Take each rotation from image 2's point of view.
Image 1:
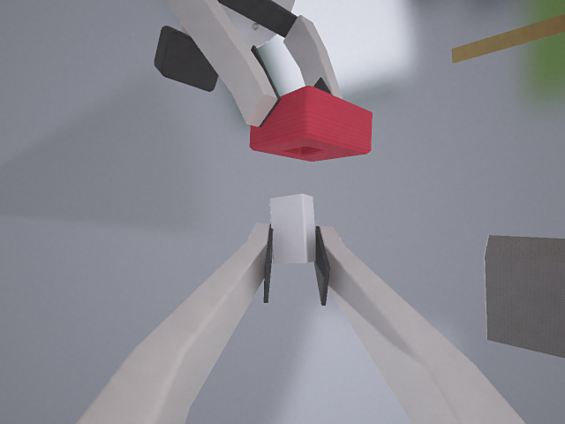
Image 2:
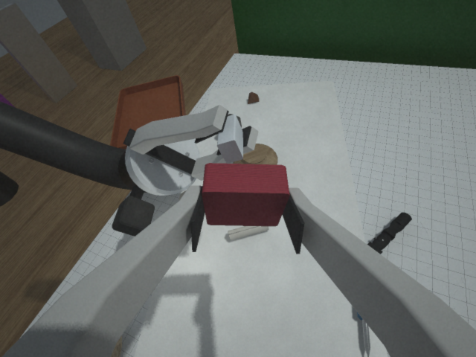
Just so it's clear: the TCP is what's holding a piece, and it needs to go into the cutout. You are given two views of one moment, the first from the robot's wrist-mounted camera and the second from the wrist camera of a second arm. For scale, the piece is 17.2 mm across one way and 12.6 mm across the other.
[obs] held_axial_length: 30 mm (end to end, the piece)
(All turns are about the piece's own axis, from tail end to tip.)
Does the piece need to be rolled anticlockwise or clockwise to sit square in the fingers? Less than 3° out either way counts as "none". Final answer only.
Anticlockwise
